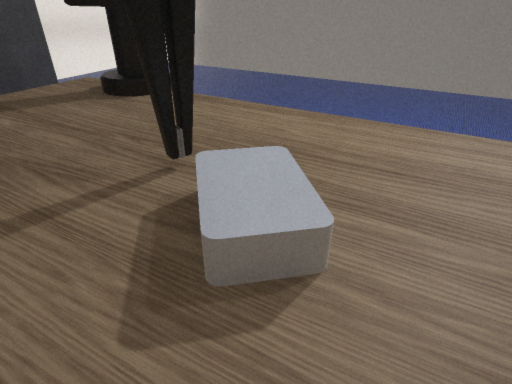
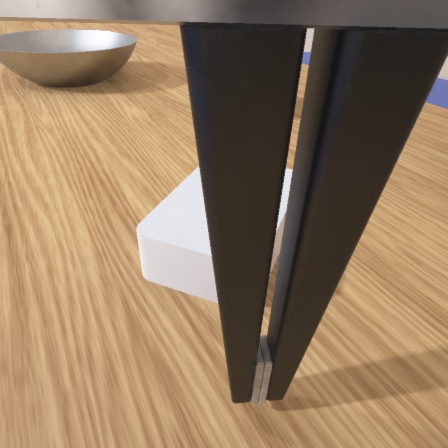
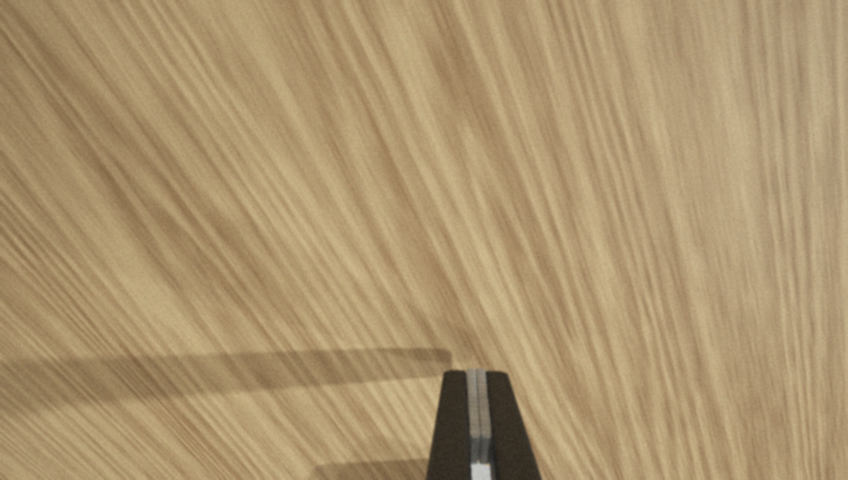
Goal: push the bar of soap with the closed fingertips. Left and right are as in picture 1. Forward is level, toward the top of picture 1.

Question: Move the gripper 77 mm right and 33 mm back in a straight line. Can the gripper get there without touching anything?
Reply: No.
